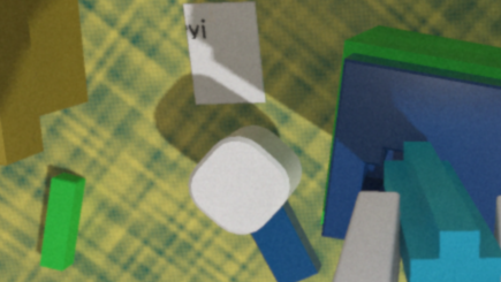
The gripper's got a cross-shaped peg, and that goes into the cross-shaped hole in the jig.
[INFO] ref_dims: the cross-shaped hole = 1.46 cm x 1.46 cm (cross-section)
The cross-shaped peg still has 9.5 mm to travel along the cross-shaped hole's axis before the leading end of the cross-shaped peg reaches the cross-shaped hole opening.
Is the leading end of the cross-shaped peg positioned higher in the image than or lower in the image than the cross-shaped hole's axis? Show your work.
Tip at (416,173), cross-shaped hole at (394,183)
Gap along the axis ≈ 9.5 mm
Pushed straight in, it lands at (418,163)
Its miss has a component of 19.8 px up in the image
Scale that way ≈ 4.36 px/mm
Offset = 19.8 / 4.36 = 4.5 mm
Answer: higher
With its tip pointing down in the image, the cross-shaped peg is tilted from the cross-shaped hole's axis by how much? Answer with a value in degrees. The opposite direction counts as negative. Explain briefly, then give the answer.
Tip at (416,173)
50 mm back along its center line: (448,252)
If it were straight, that would be at (401,246)
The difference has a component of 7.5 px down in the image
At about 6.25 px/mm, that's 7.5 / 6.25 = 1.2 mm
Its rear end leans asin(1.2 / 50) = 1° that way, so its tip points up in the image
Answer: -1
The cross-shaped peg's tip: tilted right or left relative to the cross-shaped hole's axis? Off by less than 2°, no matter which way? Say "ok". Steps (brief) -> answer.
Tip at (416,173)
50 mm back along its center line: (448,252)
If it were straight, that would be at (401,246)
The difference has a component of 46.7 px right
At about 6.59 px/mm, that's 46.7 / 6.59 = 7.1 mm
Its rear end leans asin(7.1 / 50) = 8° that way, so its tip points left
Answer: left
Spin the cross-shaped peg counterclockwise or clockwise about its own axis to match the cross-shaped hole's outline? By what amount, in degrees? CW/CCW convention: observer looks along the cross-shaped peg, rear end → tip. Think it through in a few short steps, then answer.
Across its tip, its midline runs from (384,173) to (448,173)
Matched to the cross-shaped hole, that would run from (384,168) to (447,177)
So it's rolled about 8° counterclockwise
Answer: 8° clockwise
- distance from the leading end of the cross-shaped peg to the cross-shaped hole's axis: 7.1 mm
